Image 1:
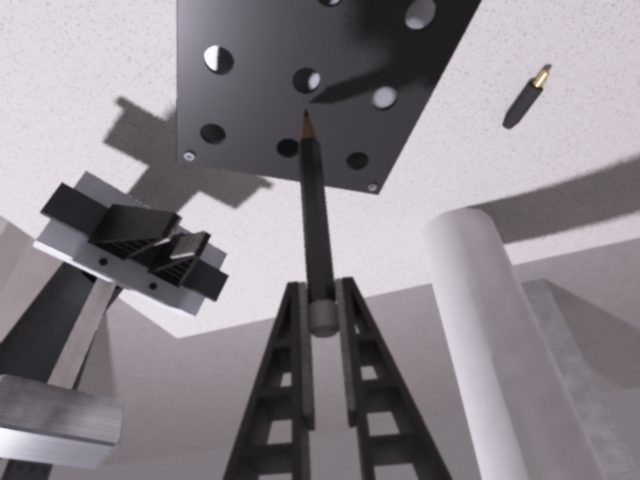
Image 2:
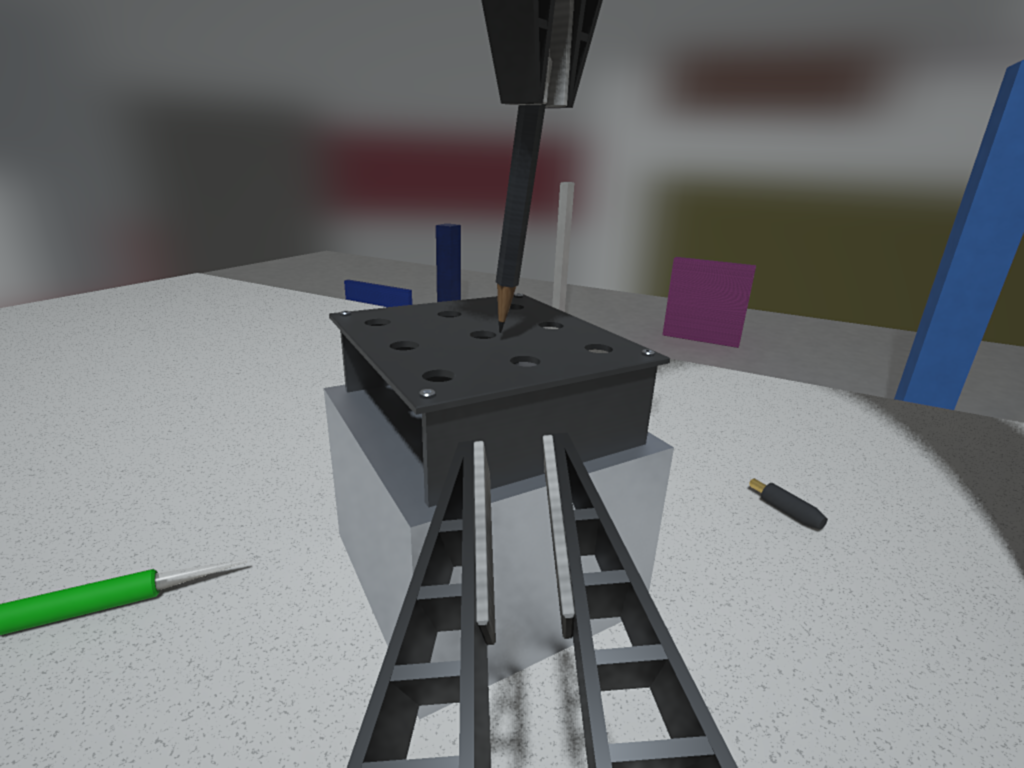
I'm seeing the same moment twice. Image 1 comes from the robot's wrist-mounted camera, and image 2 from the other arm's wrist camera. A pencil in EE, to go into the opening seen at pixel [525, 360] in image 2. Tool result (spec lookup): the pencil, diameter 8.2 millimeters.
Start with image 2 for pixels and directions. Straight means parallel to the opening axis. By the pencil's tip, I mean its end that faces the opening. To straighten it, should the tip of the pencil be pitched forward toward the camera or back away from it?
The tip should be pitched forward toward the camera.
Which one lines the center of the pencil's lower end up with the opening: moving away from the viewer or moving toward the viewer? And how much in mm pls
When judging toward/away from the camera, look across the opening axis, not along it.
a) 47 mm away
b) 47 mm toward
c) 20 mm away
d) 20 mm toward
d
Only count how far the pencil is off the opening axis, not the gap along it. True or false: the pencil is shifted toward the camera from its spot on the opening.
False
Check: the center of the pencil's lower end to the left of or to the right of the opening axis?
left
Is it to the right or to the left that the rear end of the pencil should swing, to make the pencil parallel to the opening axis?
left
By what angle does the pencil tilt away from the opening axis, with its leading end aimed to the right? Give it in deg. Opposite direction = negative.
-6
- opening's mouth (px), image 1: (288, 148)
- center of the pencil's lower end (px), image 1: (305, 110)
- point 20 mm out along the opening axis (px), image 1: (288, 180)
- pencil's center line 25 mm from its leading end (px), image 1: (310, 159)
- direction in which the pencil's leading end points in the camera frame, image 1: [-0.08, -0.85, 0.53]
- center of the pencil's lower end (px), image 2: (500, 332)
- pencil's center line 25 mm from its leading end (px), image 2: (509, 264)
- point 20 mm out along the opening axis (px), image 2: (528, 302)
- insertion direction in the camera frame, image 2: [-0.04, 0.92, 0.39]
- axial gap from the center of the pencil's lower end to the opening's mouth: 3 mm
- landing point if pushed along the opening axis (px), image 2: (499, 341)
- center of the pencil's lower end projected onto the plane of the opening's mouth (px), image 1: (305, 105)
